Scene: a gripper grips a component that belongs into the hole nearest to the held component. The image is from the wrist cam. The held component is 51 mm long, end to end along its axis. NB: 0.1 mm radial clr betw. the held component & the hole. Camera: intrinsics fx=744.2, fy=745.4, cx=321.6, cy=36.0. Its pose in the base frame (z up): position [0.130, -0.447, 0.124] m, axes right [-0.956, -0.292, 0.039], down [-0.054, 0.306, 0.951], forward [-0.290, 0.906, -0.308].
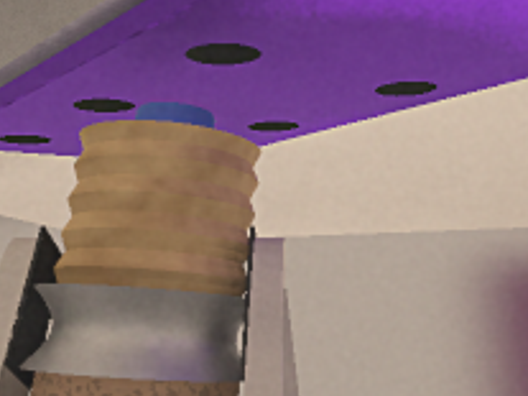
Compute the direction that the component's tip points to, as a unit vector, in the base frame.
[-0.12, 0.05, -0.99]
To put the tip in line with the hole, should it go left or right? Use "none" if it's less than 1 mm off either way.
right
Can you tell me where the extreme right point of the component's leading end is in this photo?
[213, 116]
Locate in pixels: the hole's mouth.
[223, 54]
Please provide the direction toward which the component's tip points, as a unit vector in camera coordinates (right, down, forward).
[0.06, -0.92, 0.38]
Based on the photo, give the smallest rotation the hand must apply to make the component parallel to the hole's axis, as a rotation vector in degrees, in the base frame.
[-3, -7, 0]
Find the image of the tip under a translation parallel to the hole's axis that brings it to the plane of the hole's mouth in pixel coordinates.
[177, 51]
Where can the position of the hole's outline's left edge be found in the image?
[184, 54]
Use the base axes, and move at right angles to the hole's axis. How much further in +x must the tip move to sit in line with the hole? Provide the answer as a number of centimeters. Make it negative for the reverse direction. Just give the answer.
-0.79
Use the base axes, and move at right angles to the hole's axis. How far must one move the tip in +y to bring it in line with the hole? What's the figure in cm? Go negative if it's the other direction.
0.03
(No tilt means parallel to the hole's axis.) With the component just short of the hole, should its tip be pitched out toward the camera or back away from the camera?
Out toward the camera
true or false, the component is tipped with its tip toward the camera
false
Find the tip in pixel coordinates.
[176, 113]
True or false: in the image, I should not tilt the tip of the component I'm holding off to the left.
False
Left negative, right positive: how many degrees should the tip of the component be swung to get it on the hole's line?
-6°
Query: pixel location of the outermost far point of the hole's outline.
[222, 65]
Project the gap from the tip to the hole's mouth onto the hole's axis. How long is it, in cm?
1.05 cm
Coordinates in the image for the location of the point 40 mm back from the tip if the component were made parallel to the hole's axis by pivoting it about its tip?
[170, 378]
